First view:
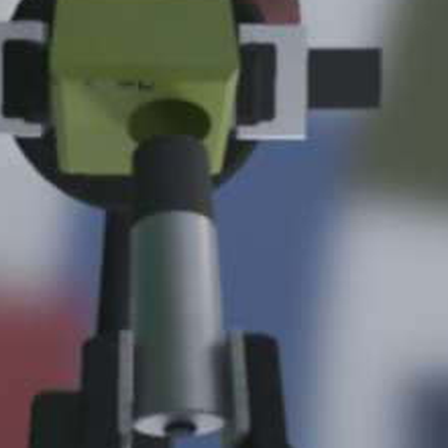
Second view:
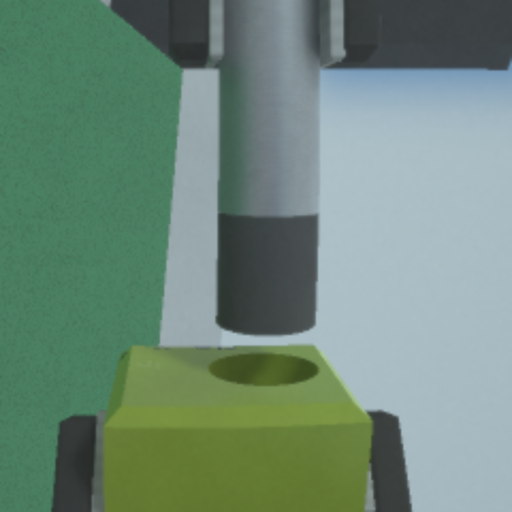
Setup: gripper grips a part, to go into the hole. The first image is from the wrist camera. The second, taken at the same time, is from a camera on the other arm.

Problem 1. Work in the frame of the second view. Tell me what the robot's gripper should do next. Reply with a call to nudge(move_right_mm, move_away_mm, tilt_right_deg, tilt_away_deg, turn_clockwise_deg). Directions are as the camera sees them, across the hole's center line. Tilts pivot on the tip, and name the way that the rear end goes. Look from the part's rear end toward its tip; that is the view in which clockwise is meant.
nudge(-0.1, 0.5, 0, 0, 0)
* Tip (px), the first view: [170, 156]
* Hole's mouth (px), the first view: [169, 126]
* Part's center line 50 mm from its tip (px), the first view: [180, 425]
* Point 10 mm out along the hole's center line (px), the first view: [170, 169]
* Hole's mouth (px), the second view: [263, 368]
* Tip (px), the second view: [265, 325]
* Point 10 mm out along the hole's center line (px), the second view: [265, 302]
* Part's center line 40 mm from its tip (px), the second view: [269, 44]
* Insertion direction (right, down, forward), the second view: [0.00, 1.00, -0.04]
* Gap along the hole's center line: 6.7 mm
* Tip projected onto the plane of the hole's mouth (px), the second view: [264, 369]
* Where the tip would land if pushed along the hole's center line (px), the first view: [169, 128]
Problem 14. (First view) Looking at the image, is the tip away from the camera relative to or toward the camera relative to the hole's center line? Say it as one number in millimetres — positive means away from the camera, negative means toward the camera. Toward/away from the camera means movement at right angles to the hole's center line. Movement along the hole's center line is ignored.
0.5
